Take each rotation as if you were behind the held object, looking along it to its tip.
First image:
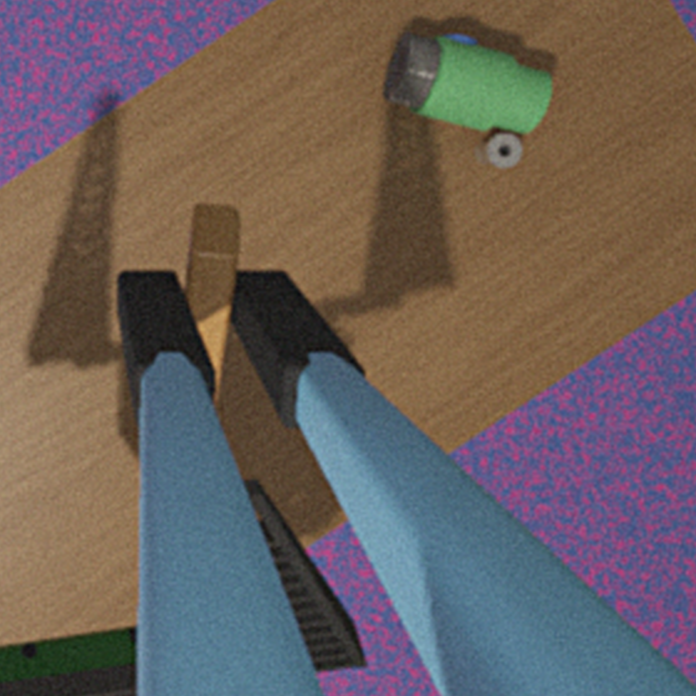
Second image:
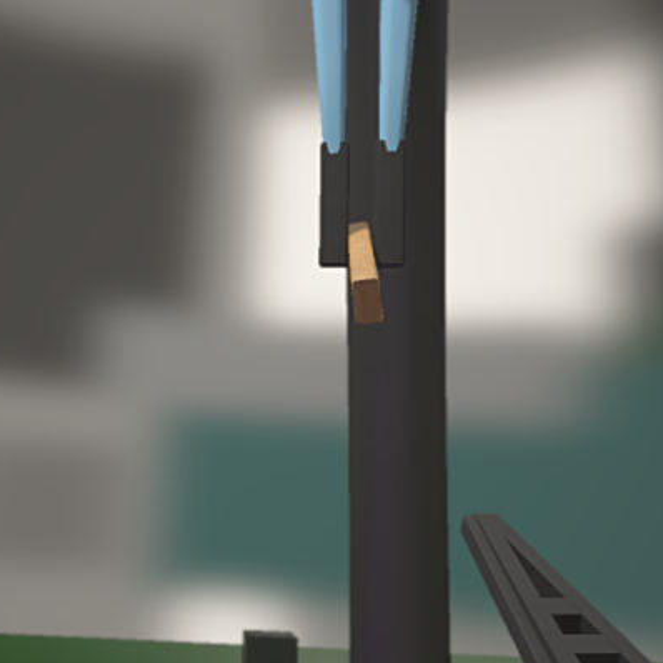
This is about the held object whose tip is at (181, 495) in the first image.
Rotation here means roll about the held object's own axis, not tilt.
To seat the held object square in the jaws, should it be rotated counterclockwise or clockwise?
counterclockwise
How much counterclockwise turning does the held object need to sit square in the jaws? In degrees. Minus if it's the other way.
8
